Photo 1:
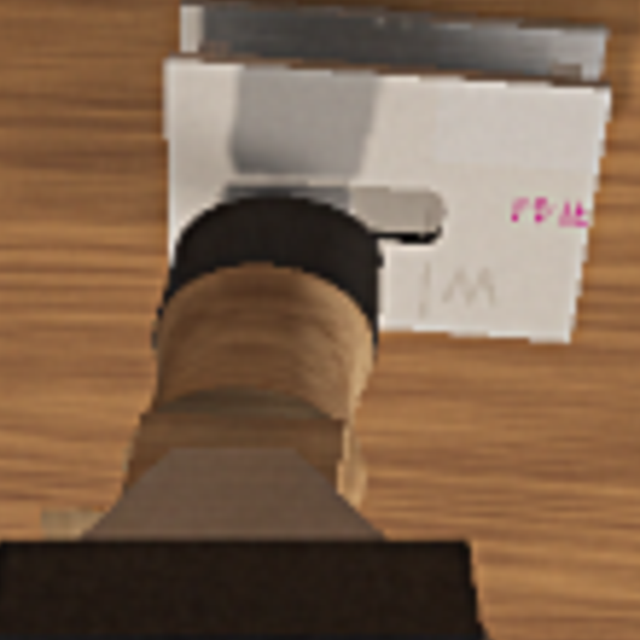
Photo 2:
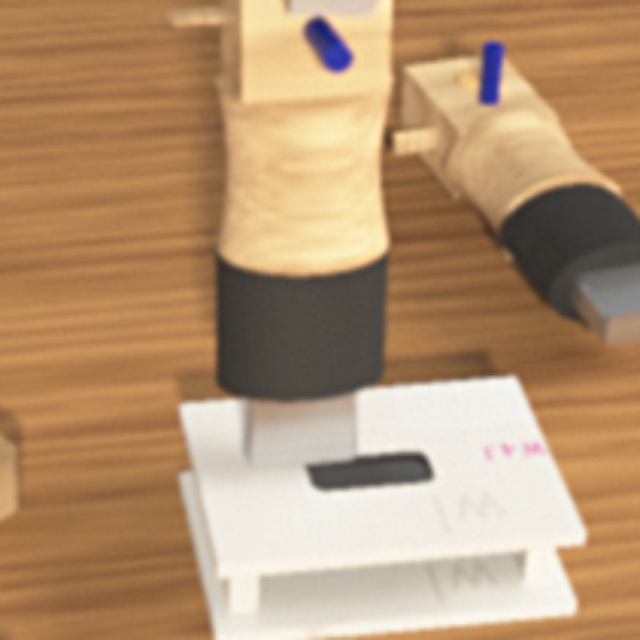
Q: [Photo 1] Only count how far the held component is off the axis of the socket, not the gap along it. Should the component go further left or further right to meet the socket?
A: right

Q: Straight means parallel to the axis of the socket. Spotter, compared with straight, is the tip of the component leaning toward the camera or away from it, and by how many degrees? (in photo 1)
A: Away from the camera, 7.9°

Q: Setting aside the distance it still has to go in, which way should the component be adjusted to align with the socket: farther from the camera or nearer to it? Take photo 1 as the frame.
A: Farther

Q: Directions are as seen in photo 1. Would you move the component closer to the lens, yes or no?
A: No

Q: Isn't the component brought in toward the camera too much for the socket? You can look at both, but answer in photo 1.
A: Yes
